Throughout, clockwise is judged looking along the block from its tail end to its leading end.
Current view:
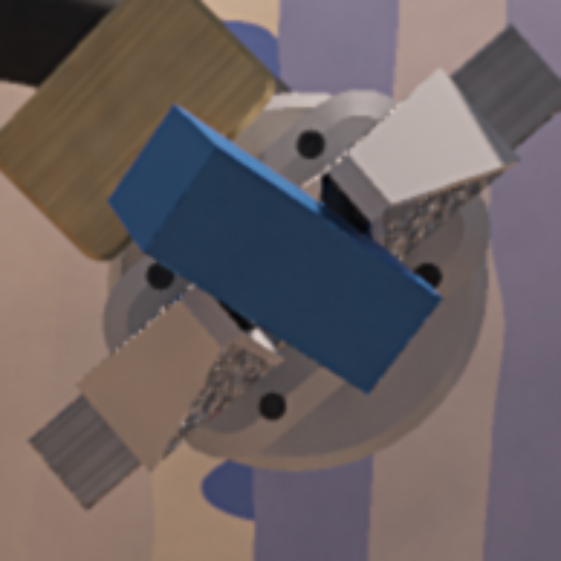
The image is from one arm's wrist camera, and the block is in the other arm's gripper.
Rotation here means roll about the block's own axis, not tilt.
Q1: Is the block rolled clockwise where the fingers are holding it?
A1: yes
